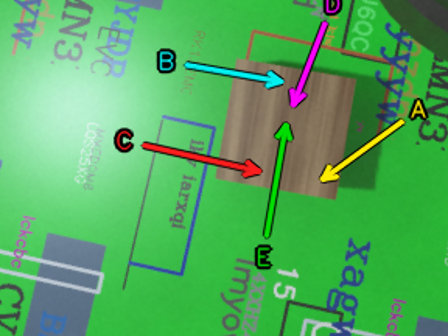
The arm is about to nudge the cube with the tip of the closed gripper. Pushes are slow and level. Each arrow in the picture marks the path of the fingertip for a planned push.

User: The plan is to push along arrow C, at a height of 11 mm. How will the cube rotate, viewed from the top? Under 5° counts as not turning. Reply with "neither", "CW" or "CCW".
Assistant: CCW
